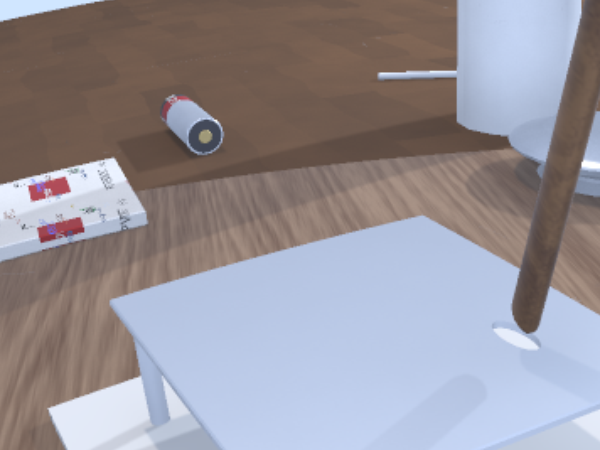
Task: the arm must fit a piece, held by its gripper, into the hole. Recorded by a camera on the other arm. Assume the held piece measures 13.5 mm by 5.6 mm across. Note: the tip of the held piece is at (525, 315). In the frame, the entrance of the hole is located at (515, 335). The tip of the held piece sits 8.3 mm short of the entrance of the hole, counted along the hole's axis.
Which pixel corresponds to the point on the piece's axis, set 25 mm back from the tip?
(553, 204)
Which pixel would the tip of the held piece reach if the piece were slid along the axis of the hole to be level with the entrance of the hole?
(523, 352)
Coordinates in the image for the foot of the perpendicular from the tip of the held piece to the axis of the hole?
(517, 298)
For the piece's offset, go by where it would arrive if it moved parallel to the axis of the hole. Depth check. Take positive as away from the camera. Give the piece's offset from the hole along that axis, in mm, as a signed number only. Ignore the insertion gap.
-7
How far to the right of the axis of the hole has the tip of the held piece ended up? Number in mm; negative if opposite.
2
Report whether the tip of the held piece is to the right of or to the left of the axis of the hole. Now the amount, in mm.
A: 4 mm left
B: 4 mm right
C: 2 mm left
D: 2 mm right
D
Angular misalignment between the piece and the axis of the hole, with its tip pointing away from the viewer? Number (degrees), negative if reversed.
8
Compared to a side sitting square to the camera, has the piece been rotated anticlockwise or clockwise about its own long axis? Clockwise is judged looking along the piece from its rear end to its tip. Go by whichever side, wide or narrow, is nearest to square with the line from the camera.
Anticlockwise
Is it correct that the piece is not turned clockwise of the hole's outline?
No
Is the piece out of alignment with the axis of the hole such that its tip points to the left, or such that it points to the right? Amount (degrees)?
9° left
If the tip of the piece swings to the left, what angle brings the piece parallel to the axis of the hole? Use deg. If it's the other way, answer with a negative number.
-9
